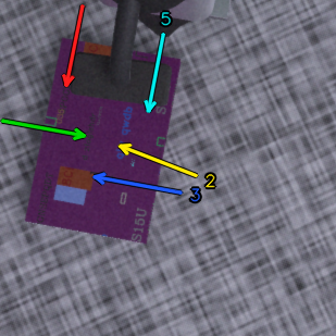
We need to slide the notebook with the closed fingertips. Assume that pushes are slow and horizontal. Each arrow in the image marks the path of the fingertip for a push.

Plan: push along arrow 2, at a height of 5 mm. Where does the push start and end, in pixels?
From (196, 175) to (120, 146)

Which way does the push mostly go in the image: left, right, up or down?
left

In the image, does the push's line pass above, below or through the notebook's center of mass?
Through it

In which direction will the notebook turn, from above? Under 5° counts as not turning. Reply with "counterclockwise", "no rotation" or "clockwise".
no rotation
